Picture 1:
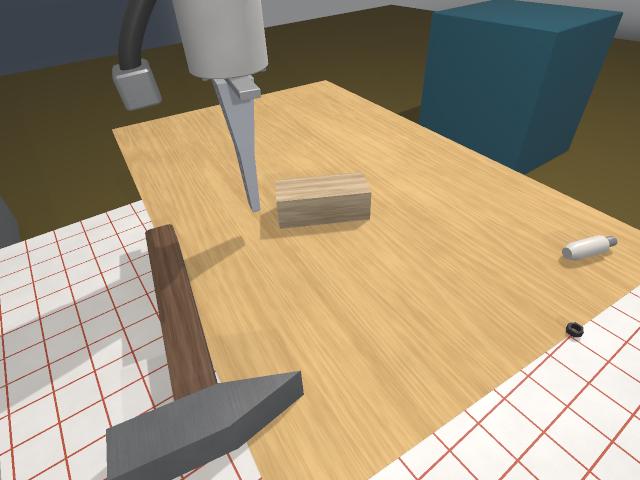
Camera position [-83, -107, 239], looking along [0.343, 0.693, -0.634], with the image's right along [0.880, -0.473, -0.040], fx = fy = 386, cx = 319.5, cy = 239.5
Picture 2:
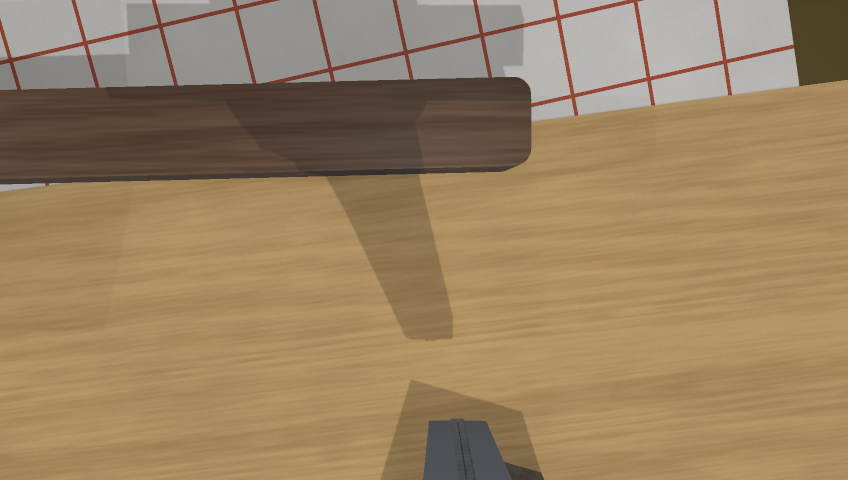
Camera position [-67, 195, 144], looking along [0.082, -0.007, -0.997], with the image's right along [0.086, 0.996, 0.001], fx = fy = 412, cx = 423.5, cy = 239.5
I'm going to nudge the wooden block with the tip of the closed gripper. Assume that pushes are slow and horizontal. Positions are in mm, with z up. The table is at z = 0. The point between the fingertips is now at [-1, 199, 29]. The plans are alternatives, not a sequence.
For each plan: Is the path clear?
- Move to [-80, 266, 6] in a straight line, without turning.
Yes
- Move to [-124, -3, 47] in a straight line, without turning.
Yes
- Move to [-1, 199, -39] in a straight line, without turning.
No
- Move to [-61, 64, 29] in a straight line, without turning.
Yes
